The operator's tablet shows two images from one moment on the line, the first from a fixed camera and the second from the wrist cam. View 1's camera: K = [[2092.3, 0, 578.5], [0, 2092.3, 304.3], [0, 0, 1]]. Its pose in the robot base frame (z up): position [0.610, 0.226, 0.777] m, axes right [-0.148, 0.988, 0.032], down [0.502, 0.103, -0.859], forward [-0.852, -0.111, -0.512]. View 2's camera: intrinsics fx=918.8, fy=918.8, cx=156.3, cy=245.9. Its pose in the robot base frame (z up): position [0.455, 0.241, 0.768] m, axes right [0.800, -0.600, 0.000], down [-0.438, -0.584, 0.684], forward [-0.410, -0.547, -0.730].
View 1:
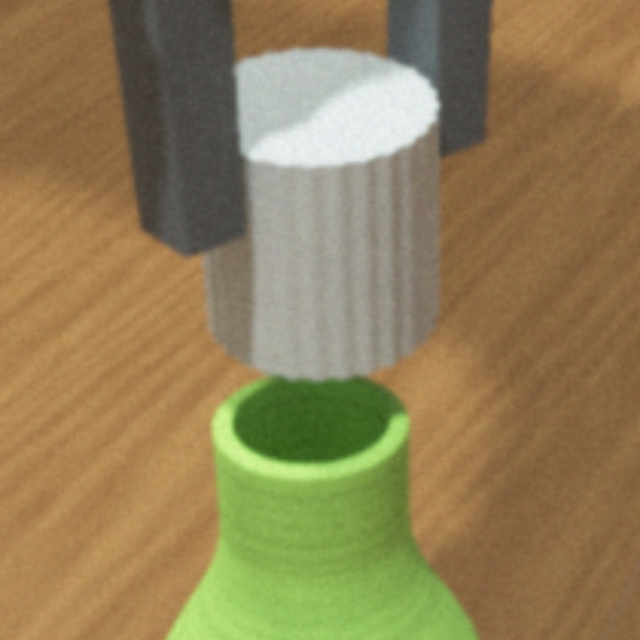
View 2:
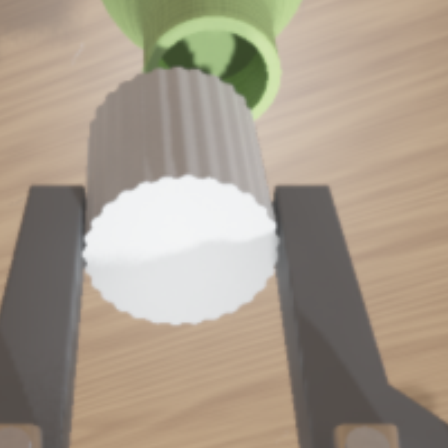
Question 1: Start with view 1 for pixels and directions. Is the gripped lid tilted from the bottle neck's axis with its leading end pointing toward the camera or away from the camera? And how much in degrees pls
3° away

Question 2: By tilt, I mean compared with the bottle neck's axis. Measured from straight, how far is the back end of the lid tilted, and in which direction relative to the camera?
3°, toward the camera

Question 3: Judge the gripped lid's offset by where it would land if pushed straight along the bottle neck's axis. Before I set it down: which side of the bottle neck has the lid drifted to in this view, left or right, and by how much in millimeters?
Right, 2 millimeters

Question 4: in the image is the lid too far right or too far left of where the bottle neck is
too far right

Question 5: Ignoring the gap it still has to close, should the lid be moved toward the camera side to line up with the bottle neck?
Yes
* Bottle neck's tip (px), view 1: [311, 419]
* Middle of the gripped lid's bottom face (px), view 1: [323, 313]
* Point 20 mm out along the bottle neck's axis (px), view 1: [305, 272]
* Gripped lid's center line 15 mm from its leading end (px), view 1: [319, 205]
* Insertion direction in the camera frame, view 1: [-0.03, 0.86, 0.51]
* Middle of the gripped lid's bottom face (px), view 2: [172, 141]
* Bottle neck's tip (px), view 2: [211, 80]
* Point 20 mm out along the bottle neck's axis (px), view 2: [217, 153]
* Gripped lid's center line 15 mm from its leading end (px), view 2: [176, 197]
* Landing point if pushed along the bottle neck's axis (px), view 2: [171, 107]
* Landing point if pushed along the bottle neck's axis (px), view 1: [325, 380]
